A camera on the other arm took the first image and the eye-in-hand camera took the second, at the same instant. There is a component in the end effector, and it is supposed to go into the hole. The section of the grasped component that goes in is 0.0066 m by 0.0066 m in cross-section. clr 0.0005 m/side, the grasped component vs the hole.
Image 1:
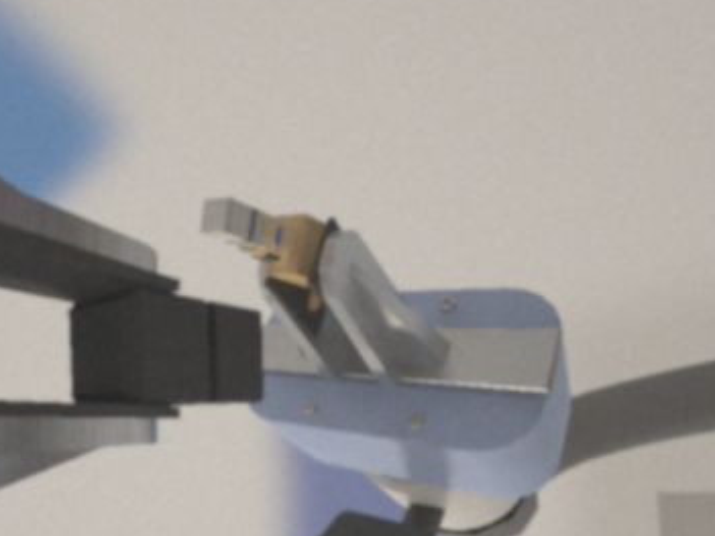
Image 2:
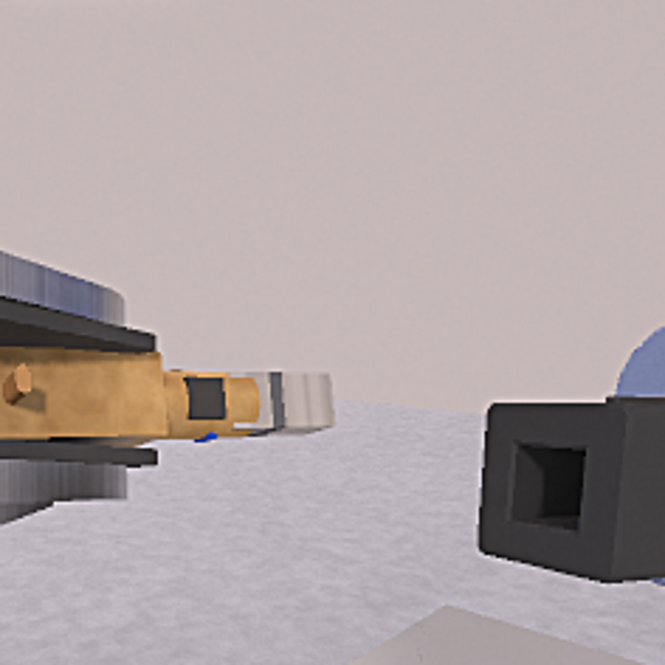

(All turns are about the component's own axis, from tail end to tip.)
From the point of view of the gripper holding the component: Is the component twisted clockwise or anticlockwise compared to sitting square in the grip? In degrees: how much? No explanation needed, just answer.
4° anticlockwise

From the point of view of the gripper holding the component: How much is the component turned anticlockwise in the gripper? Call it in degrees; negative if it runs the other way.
+4
